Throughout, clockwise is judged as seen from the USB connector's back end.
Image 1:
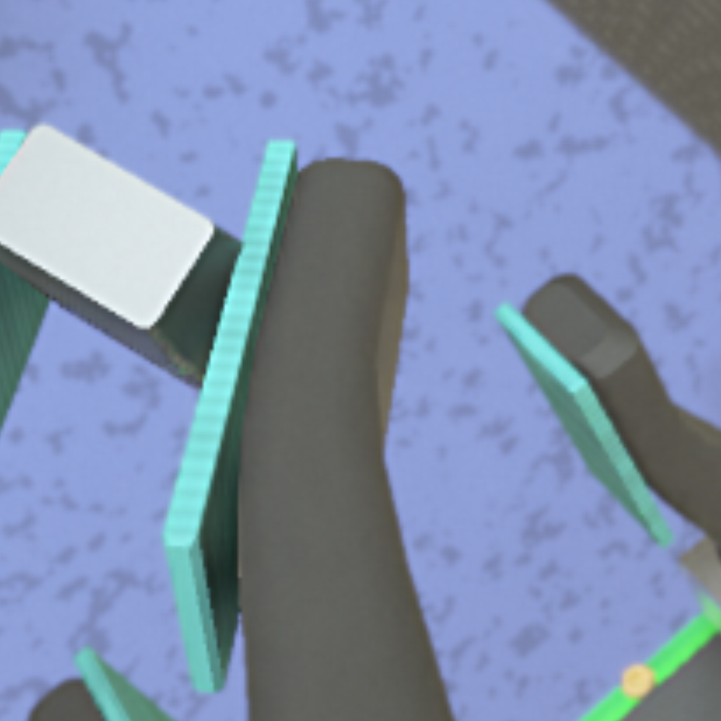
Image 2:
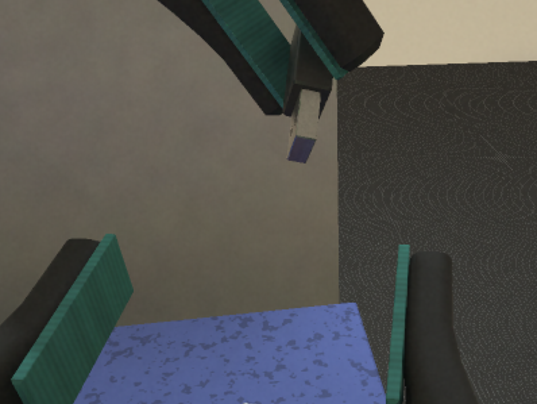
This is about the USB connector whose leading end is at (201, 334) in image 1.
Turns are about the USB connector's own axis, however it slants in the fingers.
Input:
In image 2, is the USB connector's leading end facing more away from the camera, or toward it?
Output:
Toward
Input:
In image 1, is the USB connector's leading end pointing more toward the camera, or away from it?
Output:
Away
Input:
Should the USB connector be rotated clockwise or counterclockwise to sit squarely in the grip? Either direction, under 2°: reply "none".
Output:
Counterclockwise
